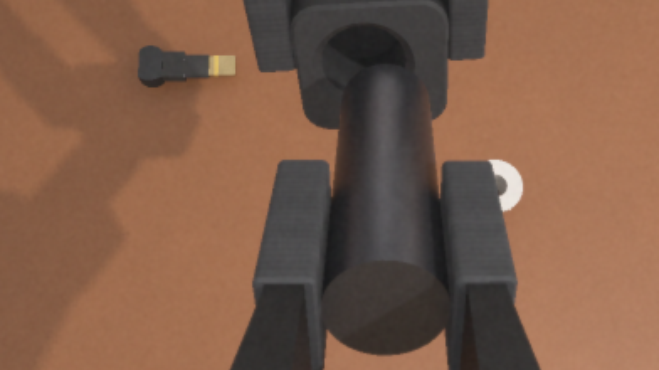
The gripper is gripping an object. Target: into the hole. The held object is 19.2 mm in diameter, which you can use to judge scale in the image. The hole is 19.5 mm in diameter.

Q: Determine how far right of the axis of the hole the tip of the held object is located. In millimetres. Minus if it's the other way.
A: +4.2
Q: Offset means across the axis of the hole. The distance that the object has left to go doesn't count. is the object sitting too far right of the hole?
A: yes
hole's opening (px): [364, 67]
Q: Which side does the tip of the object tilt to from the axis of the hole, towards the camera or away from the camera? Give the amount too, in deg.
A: 11.4° away
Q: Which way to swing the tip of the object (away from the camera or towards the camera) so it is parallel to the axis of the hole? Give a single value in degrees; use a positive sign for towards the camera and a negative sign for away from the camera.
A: +11.4
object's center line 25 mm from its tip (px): [385, 166]
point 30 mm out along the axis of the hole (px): [369, 156]
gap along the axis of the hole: 13.9 mm
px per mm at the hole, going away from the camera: 3.6
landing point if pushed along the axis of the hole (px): [382, 66]
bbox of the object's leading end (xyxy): [341, 64, 429, 143]
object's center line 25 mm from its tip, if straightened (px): [392, 186]
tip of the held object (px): [385, 105]
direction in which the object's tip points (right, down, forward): [-0.04, -0.60, 0.80]
